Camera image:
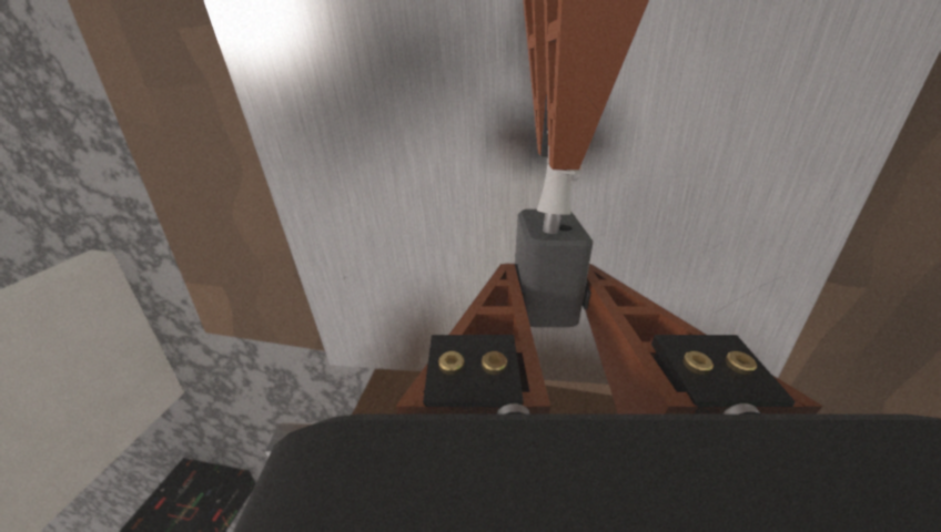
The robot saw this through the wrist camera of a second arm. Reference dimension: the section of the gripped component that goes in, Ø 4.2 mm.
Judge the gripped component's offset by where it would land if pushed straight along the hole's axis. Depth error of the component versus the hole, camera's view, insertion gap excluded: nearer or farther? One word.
nearer

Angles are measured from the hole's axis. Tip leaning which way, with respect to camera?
Toward the camera.

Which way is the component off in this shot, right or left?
It's off to the left.

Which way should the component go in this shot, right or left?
It should go right.

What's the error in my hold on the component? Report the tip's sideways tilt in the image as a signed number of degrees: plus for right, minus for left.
-2°

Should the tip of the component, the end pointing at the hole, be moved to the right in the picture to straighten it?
Yes
